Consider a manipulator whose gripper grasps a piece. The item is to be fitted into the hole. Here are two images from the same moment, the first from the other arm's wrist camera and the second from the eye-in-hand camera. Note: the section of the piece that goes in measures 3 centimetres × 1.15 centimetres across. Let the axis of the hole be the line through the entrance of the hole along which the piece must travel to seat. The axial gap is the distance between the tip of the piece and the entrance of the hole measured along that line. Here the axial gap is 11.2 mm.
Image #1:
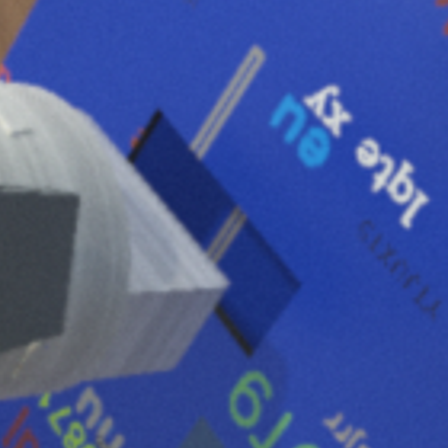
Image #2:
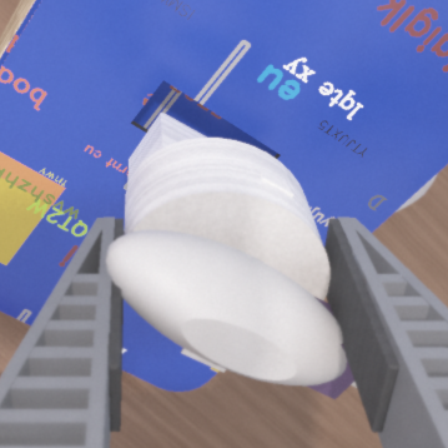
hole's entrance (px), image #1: (201, 227)
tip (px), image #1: (131, 232)
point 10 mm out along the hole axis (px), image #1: (140, 231)
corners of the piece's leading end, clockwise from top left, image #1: (89, 116), (229, 283), (178, 361), (47, 188)
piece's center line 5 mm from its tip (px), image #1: (99, 233)
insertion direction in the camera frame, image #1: [0.67, 0.09, 0.73]
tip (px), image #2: (209, 168)
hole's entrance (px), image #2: (206, 139)
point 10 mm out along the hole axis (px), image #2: (209, 165)
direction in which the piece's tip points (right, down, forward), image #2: [0.01, -0.53, 0.85]
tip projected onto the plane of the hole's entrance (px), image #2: (206, 139)
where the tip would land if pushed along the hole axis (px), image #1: (201, 227)
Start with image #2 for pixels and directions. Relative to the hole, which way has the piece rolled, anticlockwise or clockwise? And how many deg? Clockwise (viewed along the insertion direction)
anticlockwise, 2.9 deg
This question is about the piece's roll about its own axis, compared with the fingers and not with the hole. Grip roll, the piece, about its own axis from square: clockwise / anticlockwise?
clockwise
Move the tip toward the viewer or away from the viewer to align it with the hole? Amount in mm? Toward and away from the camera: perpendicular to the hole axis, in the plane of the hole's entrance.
0.0 mm
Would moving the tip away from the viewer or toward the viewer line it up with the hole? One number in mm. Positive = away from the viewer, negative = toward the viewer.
0.0
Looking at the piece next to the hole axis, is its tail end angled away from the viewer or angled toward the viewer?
toward
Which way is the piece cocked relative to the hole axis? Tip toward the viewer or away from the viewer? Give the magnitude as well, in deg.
away, 2.4 deg
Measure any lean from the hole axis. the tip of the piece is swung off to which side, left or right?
left
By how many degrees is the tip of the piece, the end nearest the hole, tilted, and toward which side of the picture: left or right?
1.7° to the left
